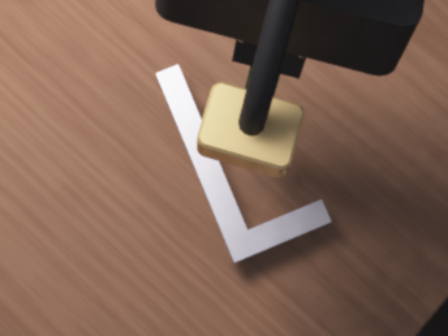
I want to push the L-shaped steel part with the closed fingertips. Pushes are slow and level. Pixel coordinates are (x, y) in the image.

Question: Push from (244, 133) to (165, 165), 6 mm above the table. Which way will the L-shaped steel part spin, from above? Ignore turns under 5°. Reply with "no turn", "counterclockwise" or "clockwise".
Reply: counterclockwise
